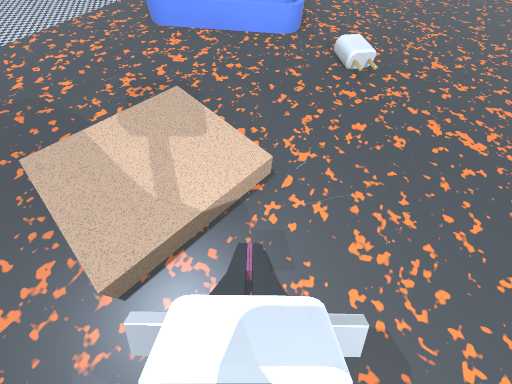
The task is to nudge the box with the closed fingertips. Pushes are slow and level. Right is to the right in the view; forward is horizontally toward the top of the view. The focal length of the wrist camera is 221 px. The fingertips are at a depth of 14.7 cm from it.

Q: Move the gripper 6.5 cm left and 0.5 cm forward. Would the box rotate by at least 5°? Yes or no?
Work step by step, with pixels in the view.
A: The push goes from (249, 247) to (152, 238).
In the view, it goes mostly left.
The center of mass is at (154, 166).
The push's line passes below the center of mass.
Pushing left, below the center of mass, turns it clockwise.
Answer: Yes

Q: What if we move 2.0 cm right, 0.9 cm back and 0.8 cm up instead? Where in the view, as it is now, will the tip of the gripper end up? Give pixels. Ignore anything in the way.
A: (282, 257)

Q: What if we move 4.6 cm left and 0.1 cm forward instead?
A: (179, 245)

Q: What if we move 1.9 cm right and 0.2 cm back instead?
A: (277, 251)

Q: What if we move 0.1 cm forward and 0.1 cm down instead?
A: (249, 247)

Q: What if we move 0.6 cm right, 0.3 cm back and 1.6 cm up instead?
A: (259, 243)

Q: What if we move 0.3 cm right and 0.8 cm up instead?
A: (255, 243)
